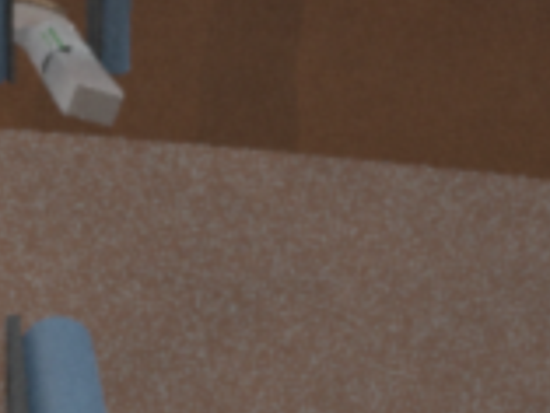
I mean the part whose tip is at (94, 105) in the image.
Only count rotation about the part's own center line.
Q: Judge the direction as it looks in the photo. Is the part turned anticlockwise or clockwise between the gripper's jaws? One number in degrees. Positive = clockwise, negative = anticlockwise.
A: 19.9

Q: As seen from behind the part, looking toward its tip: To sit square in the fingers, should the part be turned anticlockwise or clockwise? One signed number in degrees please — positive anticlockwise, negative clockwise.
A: -19.9

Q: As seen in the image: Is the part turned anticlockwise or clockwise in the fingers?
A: Clockwise

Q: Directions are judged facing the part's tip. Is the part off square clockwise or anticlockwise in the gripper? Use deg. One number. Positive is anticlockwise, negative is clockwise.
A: -19.9
